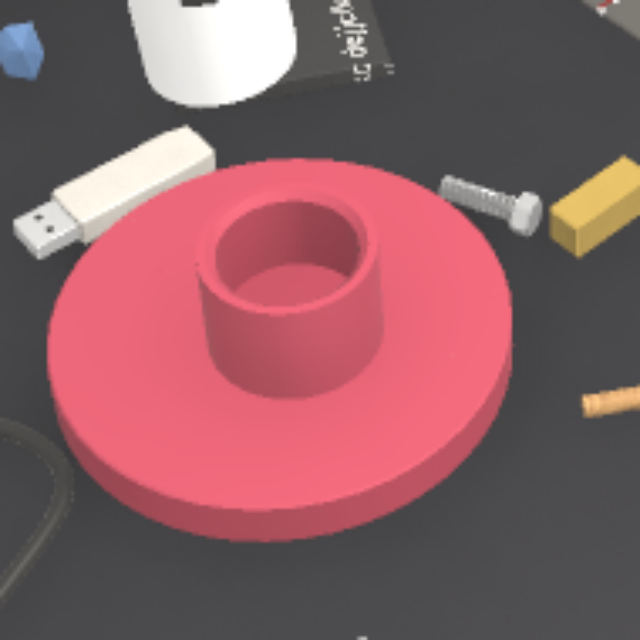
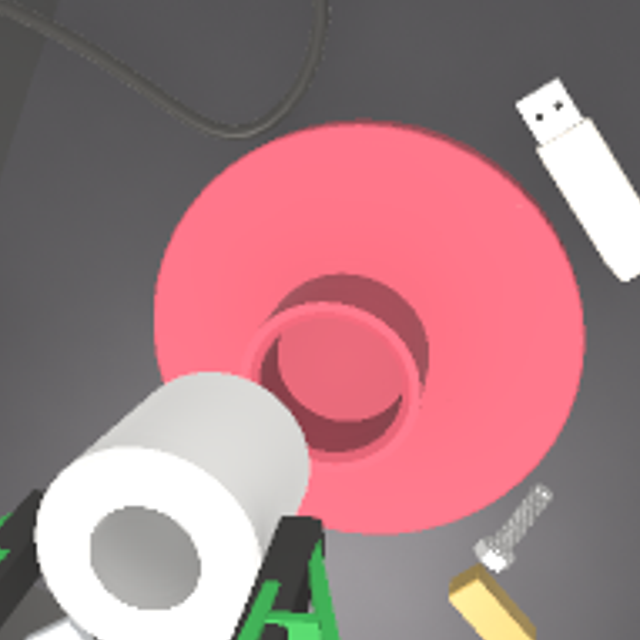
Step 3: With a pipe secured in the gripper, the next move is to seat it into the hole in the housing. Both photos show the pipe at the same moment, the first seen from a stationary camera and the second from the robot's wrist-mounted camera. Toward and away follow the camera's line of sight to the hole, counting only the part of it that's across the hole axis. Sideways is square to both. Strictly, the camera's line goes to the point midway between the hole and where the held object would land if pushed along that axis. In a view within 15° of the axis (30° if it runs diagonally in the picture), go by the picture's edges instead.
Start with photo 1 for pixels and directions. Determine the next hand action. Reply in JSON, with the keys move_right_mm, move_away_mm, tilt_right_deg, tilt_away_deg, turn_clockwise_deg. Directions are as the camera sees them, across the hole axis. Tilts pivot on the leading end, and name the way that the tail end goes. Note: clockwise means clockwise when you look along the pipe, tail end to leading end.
{"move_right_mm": 9.2, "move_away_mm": 8.2, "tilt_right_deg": 5, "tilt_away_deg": -2, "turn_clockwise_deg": 0}
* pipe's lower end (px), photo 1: (221, 55)
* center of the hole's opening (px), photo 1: (286, 246)
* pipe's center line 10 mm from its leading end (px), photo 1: (212, 17)
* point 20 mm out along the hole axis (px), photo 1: (279, 180)
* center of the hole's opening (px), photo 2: (328, 389)
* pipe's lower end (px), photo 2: (217, 460)
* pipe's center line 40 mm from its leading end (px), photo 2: (154, 545)
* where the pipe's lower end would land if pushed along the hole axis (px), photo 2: (289, 350)
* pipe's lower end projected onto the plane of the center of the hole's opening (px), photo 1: (248, 278)
